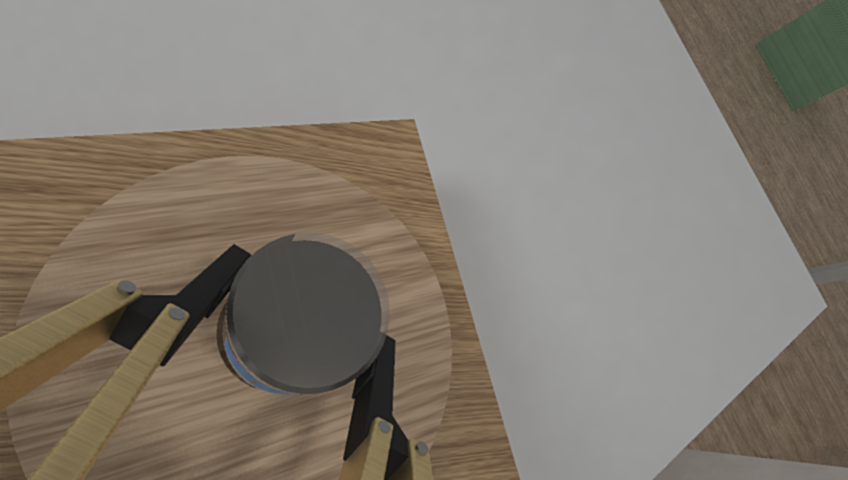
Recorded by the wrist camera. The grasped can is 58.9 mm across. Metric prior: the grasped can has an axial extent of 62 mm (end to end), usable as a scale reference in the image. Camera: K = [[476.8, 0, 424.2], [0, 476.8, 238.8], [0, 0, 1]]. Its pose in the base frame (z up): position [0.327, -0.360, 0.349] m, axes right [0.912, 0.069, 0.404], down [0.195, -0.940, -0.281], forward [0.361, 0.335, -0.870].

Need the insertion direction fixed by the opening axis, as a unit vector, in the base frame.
[0.00, 0.00, -1.00]

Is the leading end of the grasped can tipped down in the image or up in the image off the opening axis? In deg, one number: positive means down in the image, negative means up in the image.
0

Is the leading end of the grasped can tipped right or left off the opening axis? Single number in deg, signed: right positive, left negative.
1

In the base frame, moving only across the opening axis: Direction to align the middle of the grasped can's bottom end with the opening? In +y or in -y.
+y

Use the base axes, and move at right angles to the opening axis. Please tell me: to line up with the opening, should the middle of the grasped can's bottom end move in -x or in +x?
-x

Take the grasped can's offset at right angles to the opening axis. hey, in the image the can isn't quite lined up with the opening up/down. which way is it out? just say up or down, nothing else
down

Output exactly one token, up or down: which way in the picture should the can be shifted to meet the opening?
up
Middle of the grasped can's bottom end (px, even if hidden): [289, 329]
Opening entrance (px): [280, 329]
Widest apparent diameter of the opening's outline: 123 px
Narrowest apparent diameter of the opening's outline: 117 px
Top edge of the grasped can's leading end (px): [294, 273]
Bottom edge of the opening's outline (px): [274, 391]
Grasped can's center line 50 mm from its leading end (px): [308, 313]
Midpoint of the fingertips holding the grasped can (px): [310, 305]
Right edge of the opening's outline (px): [338, 332]
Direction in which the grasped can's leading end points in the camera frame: [-0.39, 0.29, 0.87]

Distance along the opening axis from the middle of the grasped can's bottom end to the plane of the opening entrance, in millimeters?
Unclear when looking along the axis: roughly 2 to 30 mm. A look from the side would help.
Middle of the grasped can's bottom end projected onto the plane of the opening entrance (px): [282, 335]
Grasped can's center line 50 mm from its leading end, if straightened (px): [310, 314]
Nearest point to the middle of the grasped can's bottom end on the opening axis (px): [288, 323]
